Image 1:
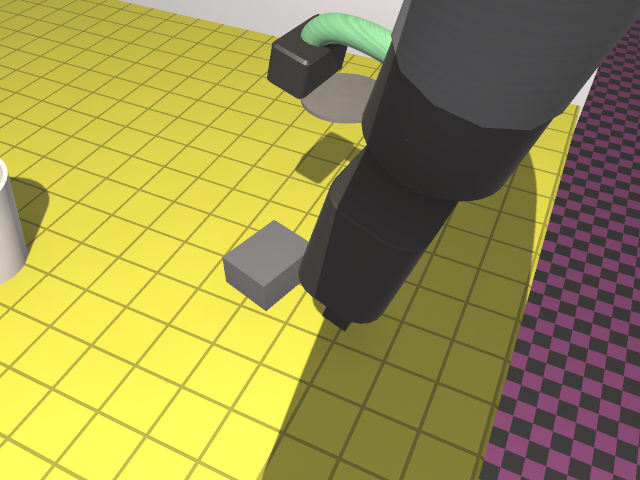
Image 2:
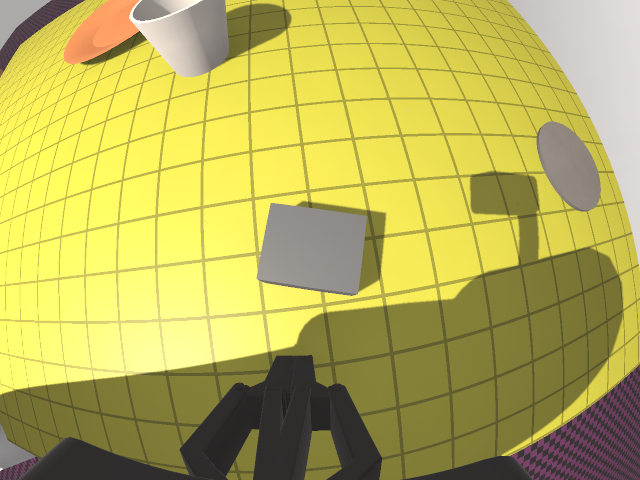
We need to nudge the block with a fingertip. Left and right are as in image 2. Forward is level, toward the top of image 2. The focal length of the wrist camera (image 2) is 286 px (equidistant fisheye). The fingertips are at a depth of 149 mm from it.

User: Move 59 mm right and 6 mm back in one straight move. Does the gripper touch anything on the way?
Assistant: No
